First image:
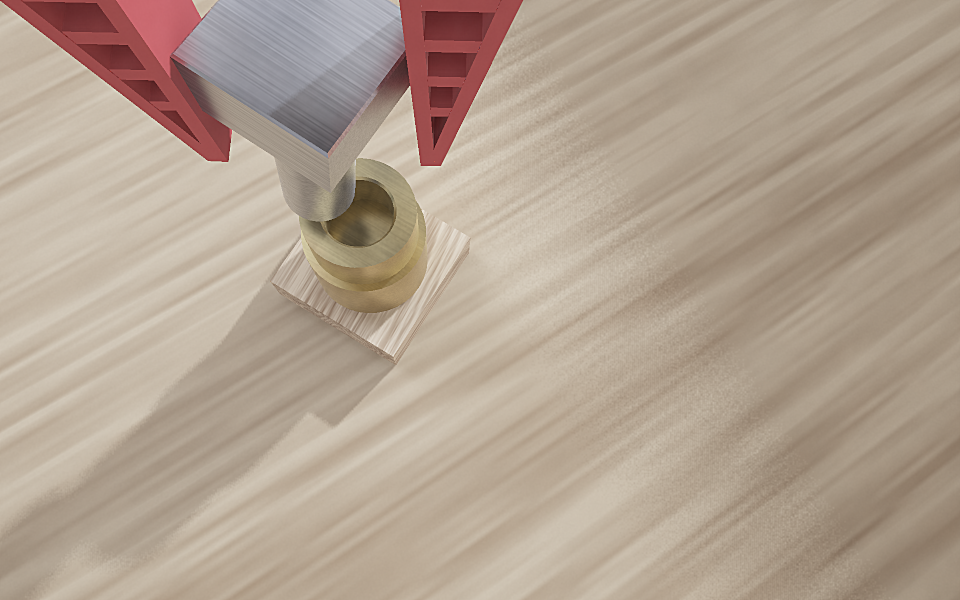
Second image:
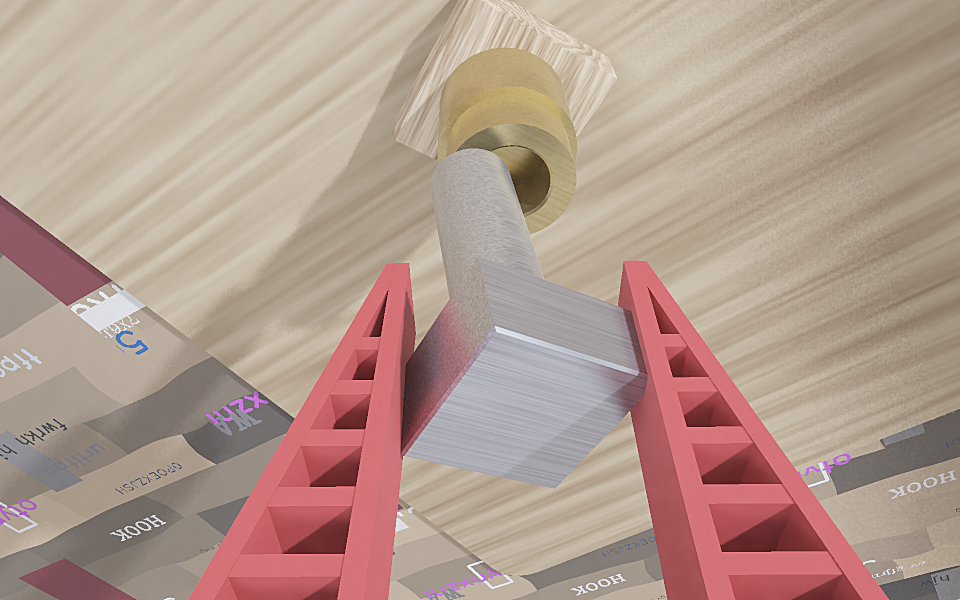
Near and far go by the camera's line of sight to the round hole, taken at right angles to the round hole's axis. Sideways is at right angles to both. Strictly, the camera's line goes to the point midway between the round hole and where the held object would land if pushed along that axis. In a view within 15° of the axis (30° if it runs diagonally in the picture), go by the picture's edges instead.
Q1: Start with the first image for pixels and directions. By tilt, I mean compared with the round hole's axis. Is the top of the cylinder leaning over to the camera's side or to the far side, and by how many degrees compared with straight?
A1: To the camera's side, 4.6 degrees.

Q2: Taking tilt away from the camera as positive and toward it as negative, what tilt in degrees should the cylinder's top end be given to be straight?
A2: +4.6°

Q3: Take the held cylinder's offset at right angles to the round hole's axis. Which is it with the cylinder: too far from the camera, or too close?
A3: Too far from the camera, 6.7 mm.

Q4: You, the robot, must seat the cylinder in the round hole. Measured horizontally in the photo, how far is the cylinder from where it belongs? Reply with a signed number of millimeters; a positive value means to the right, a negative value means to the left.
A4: -7.1 mm

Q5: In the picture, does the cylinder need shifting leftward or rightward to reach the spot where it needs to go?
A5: It needs shifting rightward.

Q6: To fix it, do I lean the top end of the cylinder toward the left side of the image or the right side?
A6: Left side
